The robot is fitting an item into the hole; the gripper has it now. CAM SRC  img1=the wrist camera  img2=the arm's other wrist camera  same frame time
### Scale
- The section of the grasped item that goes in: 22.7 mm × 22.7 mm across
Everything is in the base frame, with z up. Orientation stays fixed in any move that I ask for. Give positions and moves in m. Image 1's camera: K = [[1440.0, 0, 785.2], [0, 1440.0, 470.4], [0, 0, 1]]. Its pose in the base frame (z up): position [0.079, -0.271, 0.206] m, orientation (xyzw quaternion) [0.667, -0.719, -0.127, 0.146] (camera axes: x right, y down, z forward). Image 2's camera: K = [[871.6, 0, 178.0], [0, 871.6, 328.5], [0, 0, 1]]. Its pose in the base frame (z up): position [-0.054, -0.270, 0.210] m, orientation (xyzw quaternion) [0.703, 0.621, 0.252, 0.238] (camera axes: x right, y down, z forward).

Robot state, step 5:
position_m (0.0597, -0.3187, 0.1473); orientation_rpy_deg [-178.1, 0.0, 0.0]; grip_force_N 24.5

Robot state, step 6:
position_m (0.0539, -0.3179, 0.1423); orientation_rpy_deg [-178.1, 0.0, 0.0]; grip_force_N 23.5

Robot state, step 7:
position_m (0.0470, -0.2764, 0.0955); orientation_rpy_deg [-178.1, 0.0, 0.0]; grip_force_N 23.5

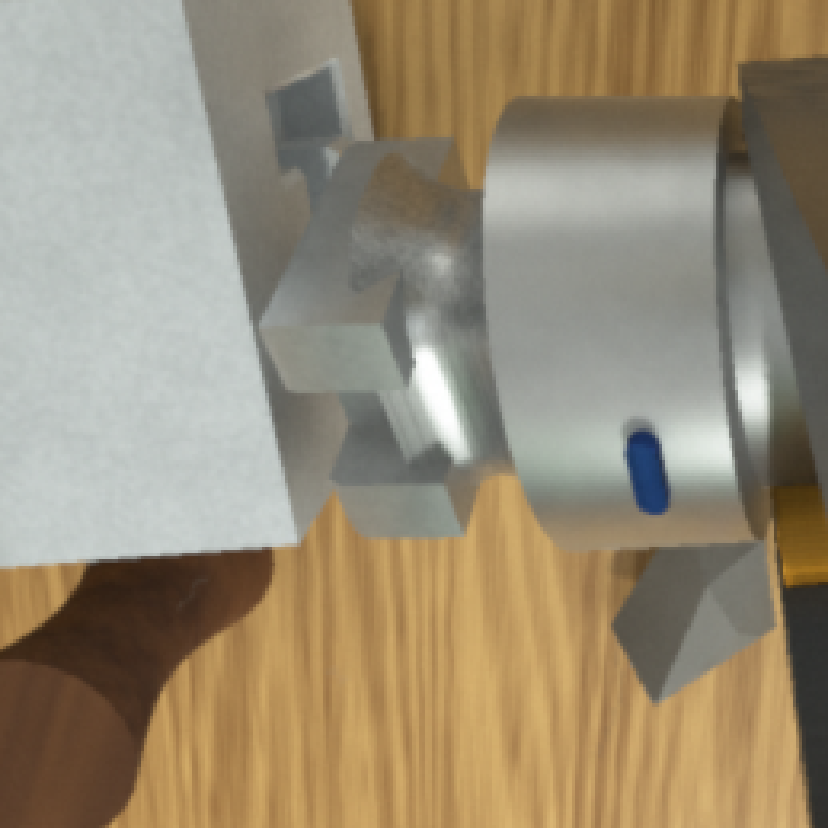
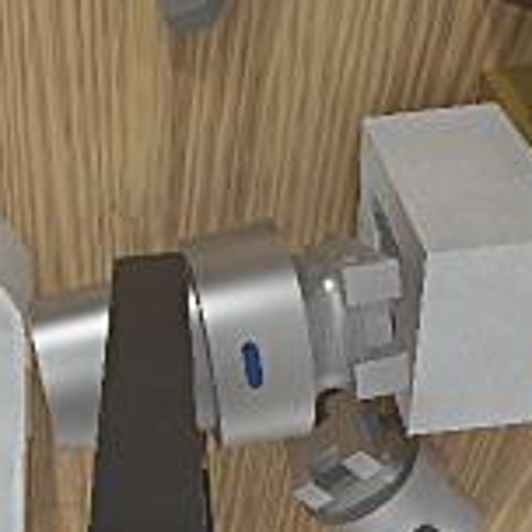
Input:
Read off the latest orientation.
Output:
[-178.1, 0.0, 0.0]
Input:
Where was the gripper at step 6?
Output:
(0.0539, -0.3179, 0.1423)
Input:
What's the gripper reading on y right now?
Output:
-0.2764
